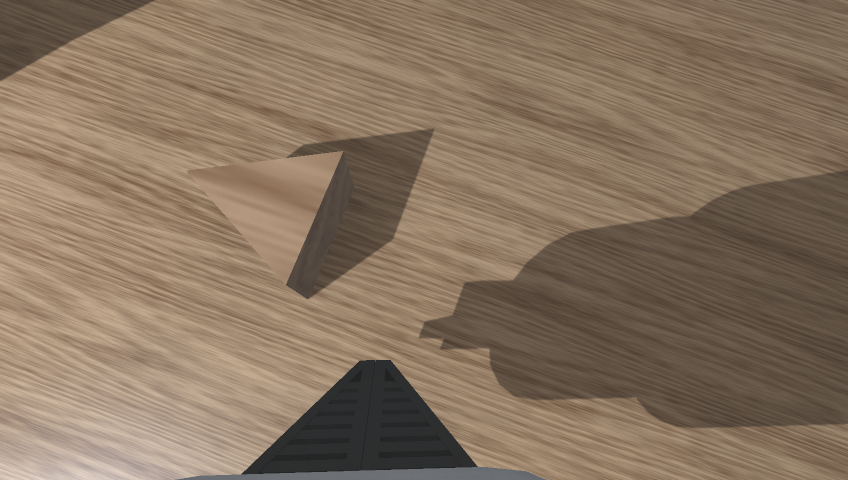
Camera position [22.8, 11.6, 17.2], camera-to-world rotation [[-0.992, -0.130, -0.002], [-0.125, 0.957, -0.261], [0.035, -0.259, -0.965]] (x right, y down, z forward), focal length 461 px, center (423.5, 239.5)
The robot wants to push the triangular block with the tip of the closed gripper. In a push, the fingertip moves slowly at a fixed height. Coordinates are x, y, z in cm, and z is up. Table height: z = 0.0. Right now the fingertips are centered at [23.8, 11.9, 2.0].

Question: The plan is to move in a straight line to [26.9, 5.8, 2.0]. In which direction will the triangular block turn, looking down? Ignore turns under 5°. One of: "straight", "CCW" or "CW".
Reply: CCW
